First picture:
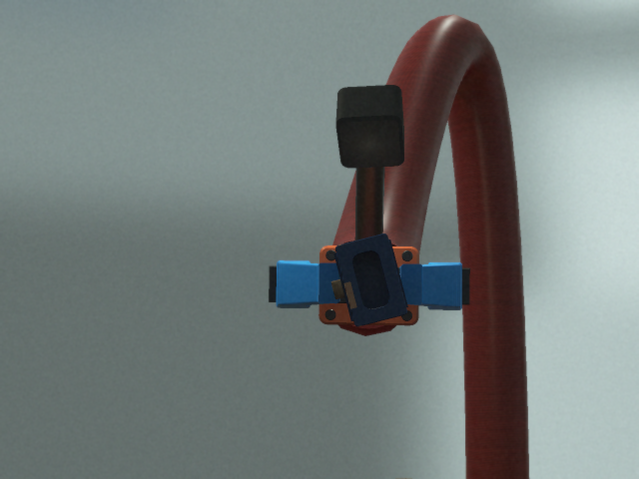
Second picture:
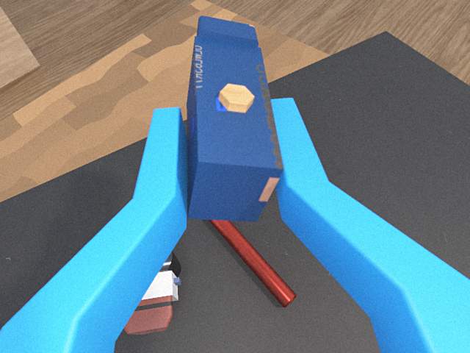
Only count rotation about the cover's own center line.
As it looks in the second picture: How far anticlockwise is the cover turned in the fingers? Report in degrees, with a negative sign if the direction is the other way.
-15
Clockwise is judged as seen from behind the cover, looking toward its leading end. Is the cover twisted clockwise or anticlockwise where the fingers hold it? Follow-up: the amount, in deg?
15° clockwise
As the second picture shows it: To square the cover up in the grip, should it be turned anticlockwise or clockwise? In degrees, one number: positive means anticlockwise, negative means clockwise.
15
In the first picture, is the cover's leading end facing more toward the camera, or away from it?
Toward
